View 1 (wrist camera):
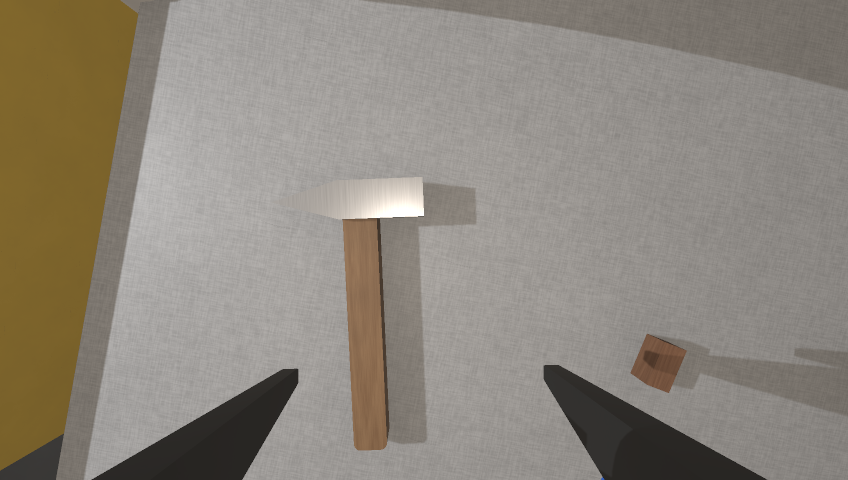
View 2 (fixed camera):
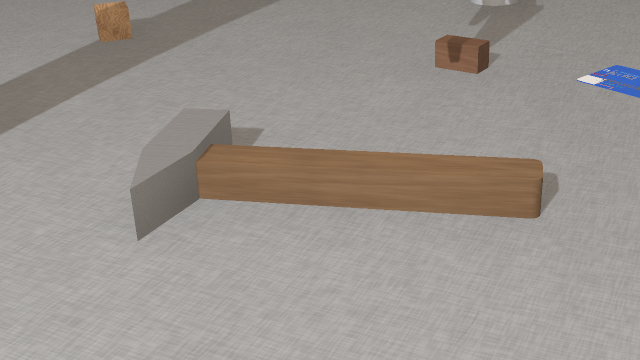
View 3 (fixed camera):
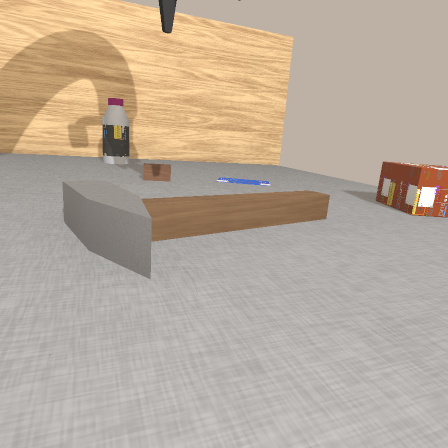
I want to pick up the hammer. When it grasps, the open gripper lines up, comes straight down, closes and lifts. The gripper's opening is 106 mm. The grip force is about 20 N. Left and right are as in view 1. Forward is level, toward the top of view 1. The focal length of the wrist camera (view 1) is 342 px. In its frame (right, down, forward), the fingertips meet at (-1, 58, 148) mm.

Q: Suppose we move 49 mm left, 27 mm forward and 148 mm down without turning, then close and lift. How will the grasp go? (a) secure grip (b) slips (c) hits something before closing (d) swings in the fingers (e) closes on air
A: d
